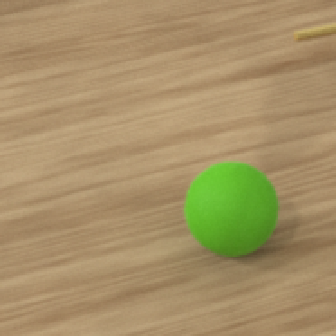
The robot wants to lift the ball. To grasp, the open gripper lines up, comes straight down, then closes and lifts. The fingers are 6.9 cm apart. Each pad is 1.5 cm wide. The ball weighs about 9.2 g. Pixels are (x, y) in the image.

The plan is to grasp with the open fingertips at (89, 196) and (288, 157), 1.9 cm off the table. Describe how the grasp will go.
A finger catches its edge, and pushes it aside.
